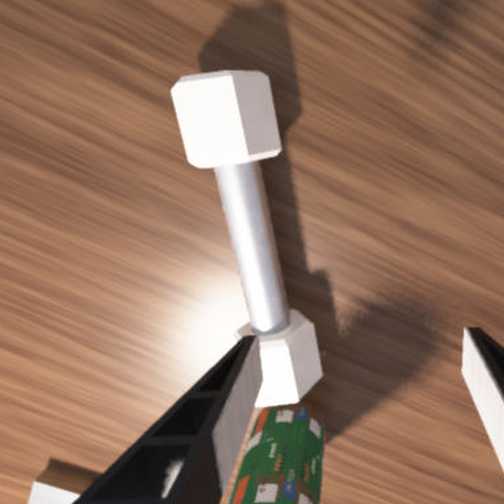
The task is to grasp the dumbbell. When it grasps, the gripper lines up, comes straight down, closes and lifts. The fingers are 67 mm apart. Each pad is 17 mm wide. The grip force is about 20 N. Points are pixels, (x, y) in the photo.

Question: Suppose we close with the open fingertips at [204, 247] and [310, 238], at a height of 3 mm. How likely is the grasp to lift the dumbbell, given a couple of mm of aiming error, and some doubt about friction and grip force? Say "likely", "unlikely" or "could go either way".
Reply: likely
